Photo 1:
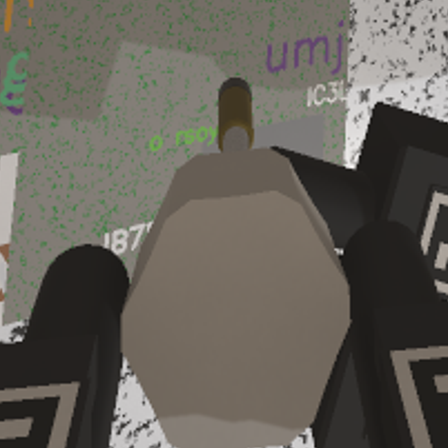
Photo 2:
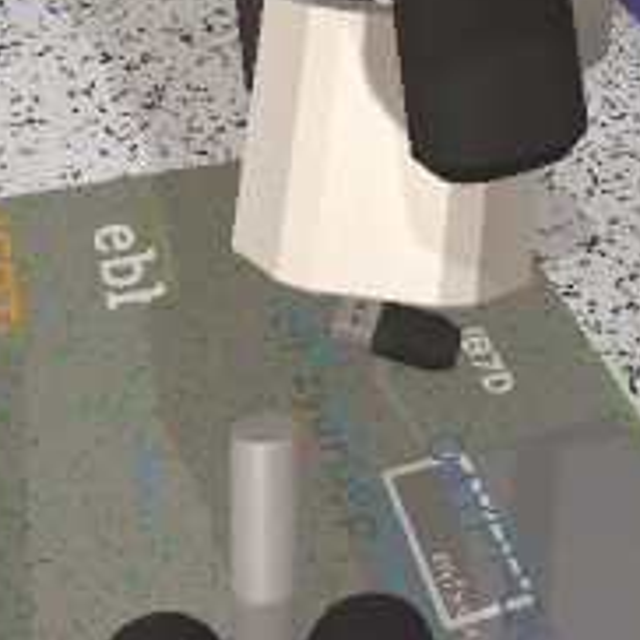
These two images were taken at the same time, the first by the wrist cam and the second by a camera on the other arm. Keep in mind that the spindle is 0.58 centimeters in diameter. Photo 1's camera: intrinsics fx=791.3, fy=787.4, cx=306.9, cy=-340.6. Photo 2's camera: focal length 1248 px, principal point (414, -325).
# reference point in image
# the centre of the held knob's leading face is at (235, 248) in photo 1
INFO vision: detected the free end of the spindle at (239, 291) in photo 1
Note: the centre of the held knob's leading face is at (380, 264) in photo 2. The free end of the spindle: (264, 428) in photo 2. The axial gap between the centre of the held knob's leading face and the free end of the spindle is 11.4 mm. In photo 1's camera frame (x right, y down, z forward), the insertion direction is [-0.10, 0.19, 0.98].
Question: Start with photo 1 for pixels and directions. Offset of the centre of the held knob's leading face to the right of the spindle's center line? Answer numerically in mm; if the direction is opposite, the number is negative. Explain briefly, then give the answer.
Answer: Leading end at (235, 248), spindle at (239, 291)
Gap along the axis ≈ 11.4 mm
Pushed straight on, it lands at (234, 210)
Its miss has a component of 3.1 px to the left
Scale that way ≈ 6.27 px/mm
Offset = 3.1 / 6.27 = 0.5 mm
Answer: -0.5

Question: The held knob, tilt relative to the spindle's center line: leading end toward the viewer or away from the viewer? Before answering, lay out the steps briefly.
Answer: If it were straight, the held knob would be seen about 26° from end-on
It's seen about 17° from end-on
Its rear end leans 26 - 17 = 9° toward the viewer, so its leading end points away from the viewer
Answer: Away

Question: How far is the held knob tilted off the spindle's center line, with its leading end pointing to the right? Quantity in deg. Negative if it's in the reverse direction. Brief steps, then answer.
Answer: Leading end at (235, 248)
20 mm back along its center line: (237, 307)
If it were straight, that would be at (236, 336)
The difference has a component of 1.0 px to the right
At about 8.14 px/mm, that's 1.0 / 8.14 = 0.1 mm
Its rear end leans asin(0.1 / 20) = 0° that way
Answer: 0

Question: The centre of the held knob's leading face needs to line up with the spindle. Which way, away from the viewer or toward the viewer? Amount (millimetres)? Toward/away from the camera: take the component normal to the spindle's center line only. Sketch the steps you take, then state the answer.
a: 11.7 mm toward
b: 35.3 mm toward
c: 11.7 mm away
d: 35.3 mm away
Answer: Photo 1: leading end at (235, 248), spindle at (239, 291)
Photo 2: leading end at (380, 264), spindle at (264, 428)
Let g be the gap along the axis, d the offset away from photo 1's camera, and s the offset to the right in photo 1
s ≈ -0.5 mm
In photo 1 it looks -5.1 mm out along the axis: 0.46 g + 0.89 d = -5.1
In photo 2 it looks 12.4 mm out along the axis: 0.93 g - 0.13 d - 0.35 s = 12.4
Solving: g = 11.5 mm, d = -11.7 mm
Answer: c
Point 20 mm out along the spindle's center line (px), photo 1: (241, 379)
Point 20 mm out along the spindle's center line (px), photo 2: (263, 186)
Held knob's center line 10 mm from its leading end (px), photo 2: (392, 150)
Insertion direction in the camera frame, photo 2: [0.02, 0.99, -0.15]
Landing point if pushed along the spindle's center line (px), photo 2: (383, 396)

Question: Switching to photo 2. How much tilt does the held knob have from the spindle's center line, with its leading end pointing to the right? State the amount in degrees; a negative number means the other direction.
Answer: -8

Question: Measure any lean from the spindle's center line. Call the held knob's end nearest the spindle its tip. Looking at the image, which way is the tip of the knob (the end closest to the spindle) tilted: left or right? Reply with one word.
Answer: left
